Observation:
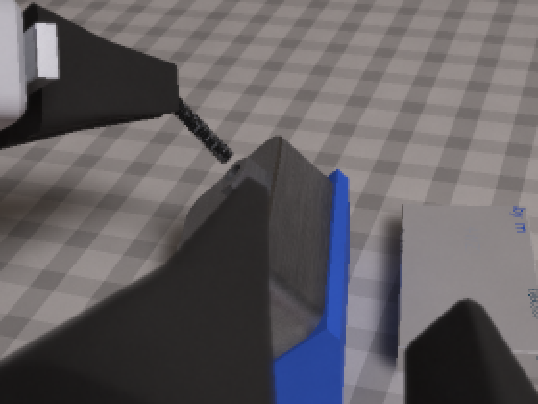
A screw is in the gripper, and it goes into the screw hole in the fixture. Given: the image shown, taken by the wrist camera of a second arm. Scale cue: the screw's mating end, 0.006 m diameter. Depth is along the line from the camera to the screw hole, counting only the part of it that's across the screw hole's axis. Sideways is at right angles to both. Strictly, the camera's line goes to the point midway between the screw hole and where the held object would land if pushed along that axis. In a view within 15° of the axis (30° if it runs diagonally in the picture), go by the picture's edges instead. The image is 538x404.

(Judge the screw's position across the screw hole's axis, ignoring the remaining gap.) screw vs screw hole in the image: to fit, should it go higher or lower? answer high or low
low
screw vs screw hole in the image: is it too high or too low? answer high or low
high
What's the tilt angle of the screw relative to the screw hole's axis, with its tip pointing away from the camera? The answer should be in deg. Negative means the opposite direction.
-4.2
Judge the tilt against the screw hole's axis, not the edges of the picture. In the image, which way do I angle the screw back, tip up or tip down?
Tip up
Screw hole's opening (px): (233, 172)
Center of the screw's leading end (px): (228, 158)
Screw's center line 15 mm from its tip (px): (197, 126)
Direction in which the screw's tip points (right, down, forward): [0.67, 0.66, 0.34]
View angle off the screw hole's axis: 72.5 deg
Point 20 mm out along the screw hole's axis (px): (189, 135)
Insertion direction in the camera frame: [0.71, 0.58, 0.40]
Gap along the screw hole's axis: 5 mm
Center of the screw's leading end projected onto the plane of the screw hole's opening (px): (238, 167)
